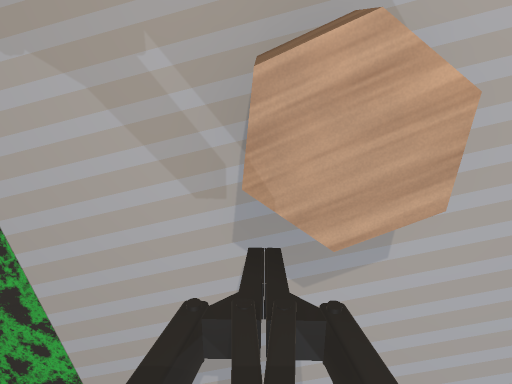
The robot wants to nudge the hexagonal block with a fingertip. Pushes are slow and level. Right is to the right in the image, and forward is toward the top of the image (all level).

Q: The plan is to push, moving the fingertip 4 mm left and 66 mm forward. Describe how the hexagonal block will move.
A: It slides, and turns clockwise by about 40° (seen from above).
